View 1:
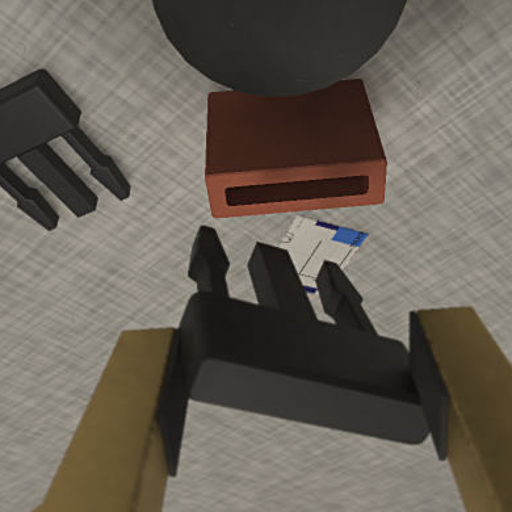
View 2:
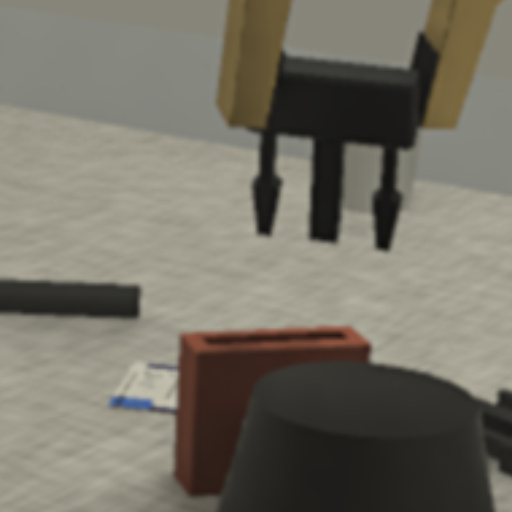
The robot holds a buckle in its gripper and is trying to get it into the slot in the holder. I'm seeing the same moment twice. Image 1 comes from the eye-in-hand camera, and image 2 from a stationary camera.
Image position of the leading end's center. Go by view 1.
(266, 256)
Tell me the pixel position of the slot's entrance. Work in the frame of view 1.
(296, 190)
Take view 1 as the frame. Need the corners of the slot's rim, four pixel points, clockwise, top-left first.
(223, 187), (369, 174), (368, 194), (226, 206)
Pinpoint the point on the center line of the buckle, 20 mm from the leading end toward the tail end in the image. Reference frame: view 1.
(285, 307)
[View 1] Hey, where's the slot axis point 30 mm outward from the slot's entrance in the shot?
(309, 287)
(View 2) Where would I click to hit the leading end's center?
(324, 236)
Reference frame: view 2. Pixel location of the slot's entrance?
(275, 337)
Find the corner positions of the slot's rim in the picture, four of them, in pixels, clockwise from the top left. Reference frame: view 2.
(200, 336), (340, 330), (350, 338), (208, 345)
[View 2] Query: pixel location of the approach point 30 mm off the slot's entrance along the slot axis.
(282, 214)
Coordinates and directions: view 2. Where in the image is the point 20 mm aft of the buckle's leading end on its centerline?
(328, 165)
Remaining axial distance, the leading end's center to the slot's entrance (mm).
26.2 mm
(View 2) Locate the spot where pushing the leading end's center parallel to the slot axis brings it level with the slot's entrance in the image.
(317, 344)
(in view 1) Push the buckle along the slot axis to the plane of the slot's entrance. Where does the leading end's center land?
(261, 173)
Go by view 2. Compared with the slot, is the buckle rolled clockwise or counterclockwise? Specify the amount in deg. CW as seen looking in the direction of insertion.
28° clockwise
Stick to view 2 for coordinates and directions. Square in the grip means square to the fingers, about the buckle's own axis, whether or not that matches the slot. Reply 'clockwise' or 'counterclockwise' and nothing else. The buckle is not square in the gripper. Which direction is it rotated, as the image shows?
clockwise
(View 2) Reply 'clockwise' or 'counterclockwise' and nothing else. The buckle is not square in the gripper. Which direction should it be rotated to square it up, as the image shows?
counterclockwise
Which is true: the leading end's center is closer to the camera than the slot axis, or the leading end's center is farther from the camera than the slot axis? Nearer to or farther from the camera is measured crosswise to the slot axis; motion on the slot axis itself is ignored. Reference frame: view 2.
Closer
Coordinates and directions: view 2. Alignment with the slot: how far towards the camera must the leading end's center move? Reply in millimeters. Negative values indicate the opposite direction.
-3.3
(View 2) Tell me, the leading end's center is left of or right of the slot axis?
Right
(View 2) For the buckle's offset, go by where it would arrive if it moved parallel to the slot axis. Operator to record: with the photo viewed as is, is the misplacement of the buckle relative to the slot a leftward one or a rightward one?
Rightward
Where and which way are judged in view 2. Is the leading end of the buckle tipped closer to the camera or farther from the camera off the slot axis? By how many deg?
22° farther
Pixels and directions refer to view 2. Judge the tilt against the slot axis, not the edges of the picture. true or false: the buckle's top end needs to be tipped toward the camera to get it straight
false
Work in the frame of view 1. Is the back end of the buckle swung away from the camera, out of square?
No
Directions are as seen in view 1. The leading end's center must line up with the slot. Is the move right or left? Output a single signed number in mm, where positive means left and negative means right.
-8.1
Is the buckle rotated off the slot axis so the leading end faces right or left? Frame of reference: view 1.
Left
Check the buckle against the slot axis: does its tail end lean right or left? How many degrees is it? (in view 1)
9° right
